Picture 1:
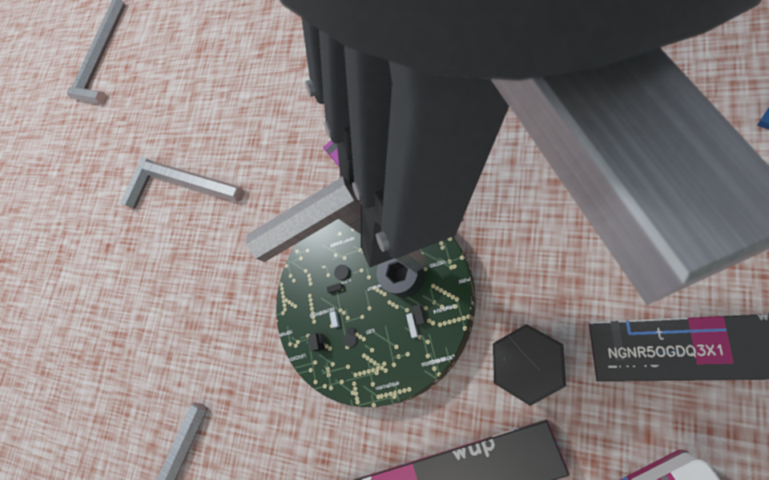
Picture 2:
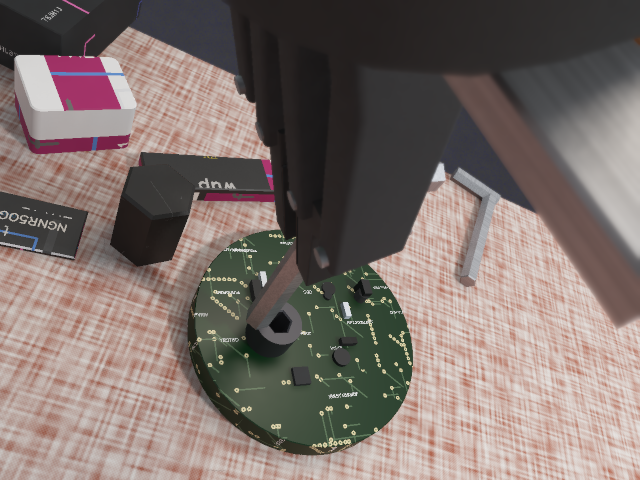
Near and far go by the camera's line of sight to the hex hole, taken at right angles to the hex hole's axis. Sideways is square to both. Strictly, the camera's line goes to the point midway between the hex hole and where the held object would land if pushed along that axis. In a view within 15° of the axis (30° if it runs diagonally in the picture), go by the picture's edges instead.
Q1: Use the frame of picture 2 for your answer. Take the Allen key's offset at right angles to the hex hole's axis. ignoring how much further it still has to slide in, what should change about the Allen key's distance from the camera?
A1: make it farther
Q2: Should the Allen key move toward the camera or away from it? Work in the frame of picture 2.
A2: away
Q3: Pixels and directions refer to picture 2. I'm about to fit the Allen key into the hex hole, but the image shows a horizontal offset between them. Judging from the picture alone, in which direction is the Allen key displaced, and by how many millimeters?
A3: Left, 7.3 mm.
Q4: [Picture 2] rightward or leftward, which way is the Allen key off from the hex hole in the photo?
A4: leftward
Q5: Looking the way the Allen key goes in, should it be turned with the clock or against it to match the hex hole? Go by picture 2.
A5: With it
